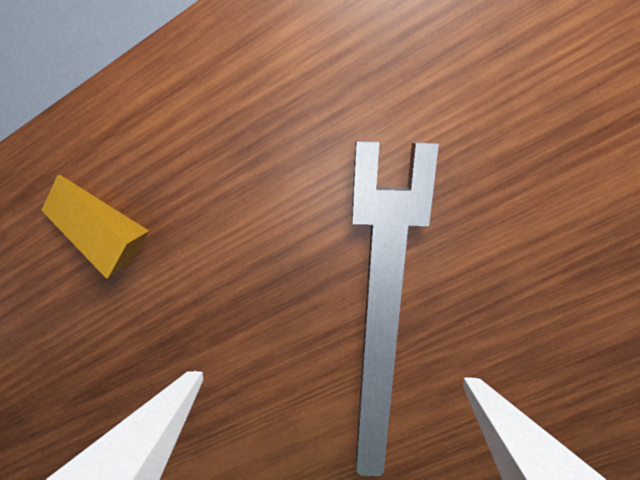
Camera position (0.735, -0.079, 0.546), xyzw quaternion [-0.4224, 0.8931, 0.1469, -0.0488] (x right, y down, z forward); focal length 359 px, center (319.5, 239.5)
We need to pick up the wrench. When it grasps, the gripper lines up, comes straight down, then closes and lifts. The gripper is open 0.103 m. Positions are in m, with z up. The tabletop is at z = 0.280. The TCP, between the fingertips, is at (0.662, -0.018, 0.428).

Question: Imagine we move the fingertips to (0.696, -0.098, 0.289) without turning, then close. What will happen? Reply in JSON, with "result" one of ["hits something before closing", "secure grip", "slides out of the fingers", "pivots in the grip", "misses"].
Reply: {"result": "pivots in the grip"}

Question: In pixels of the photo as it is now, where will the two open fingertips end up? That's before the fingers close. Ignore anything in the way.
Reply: (316, 152) and (466, 152)

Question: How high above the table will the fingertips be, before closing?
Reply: 0.009 m
